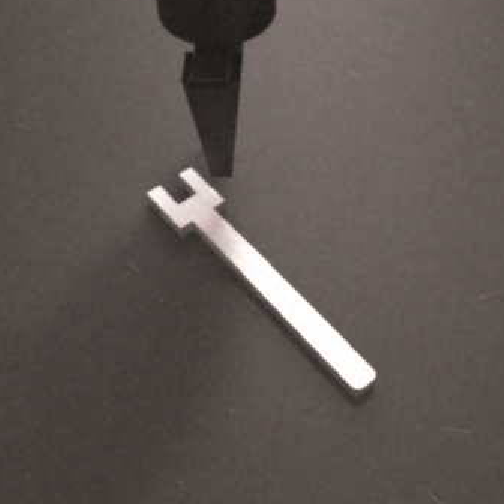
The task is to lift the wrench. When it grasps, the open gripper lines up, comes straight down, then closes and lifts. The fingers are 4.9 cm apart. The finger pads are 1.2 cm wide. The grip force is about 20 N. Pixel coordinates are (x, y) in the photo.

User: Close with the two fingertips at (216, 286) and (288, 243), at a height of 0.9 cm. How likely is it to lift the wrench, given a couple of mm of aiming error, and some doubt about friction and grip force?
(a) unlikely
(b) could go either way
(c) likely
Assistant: b
